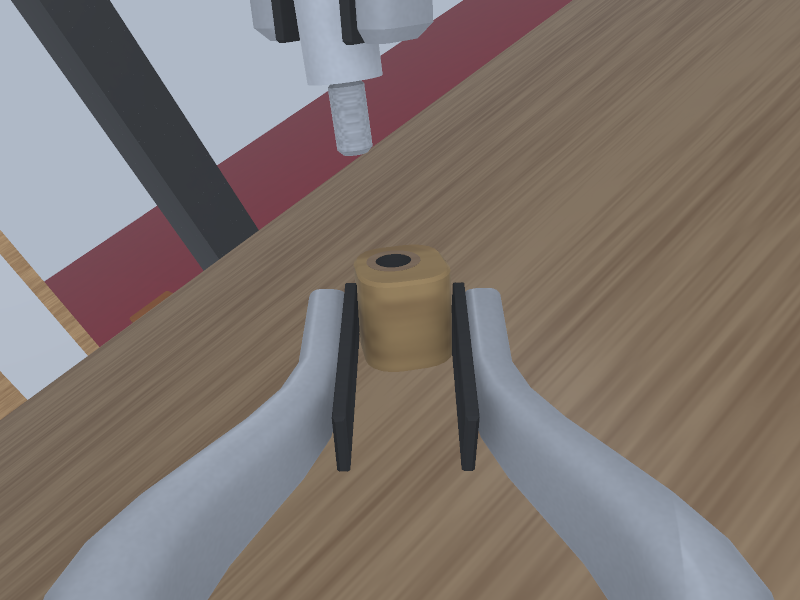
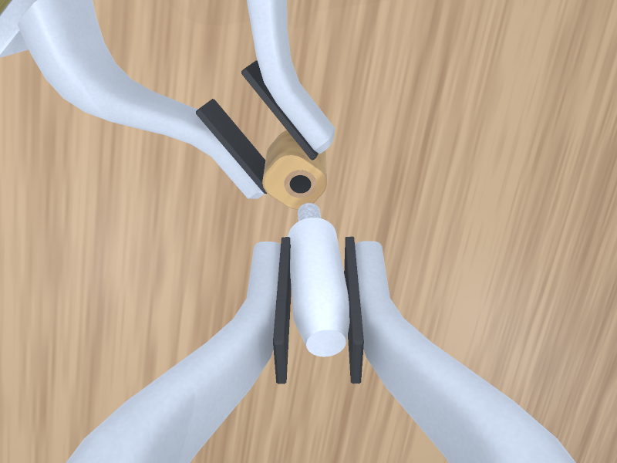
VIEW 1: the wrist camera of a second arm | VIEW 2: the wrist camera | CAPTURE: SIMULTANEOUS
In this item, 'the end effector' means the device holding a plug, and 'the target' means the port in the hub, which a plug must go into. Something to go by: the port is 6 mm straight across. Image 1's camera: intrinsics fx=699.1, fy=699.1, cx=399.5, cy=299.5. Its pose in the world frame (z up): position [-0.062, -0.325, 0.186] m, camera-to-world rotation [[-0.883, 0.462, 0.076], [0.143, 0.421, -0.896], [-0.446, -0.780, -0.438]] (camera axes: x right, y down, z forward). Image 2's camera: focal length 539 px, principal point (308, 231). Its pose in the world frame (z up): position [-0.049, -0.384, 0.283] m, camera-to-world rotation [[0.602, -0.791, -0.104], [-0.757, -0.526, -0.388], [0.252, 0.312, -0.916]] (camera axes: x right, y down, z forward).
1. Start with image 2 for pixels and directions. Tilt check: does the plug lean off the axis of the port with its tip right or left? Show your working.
Tip at (308, 210)
30 mm back along its center line: (319, 294)
If it were straight, that would be at (307, 295)
The difference has a component of 12.6 px right
At about 4.94 px/mm, that's 12.6 / 4.94 = 2.6 mm
Its back end leans asin(2.6 / 30) = 5° that way, so its tip points left
Final answer: left
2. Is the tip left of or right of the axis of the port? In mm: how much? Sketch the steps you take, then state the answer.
Tip at (308, 210), port at (300, 184)
Gap along the axis ≈ 19.0 mm
Pushed straight in, it lands at (309, 170)
Its miss has a component of 8.4 px right
Scale that way ≈ 3.61 px/mm
Offset = 8.4 / 3.61 = 2.3 mm
Final answer: right, 2.3 mm
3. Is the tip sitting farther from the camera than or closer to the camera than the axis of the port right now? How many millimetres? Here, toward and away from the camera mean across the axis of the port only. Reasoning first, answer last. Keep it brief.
Image 2: tip at (308, 210), port at (300, 184)
Image 1: tip at (355, 153), port at (393, 260)
Let g be the gap along the axis, d the offset away from image 2's camera, and s the offset to the right in image 2
s ≈ 2.3 mm
In image 2 it looks 6.3 mm out along the axis: 0.53 g + 0.85 d - 0.01 s = 6.3
In image 1 it looks 17.0 mm out along the axis: 0.92 g + 0.27 d + 0.27 s = 17.0
Solving: g = 19.1 mm, d = -4.5 mm
Final answer: closer, 4.5 mm
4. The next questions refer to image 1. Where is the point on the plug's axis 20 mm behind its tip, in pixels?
(335, 14)
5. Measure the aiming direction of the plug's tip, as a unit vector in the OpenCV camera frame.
[0.12, 0.92, 0.38]
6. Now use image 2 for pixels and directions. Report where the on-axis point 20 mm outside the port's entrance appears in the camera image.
(298, 226)
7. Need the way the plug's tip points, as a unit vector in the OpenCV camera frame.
[-0.08, -0.60, 0.80]
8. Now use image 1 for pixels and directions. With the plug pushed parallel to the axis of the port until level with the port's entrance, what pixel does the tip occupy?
(365, 266)
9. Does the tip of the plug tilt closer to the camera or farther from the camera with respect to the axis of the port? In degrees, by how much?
closer, 3°
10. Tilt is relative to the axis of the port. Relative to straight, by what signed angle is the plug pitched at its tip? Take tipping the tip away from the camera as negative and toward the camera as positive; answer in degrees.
+3°
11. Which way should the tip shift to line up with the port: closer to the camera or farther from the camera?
farther
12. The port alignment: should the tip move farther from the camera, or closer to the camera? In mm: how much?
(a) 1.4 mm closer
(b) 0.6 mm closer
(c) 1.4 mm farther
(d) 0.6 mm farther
c
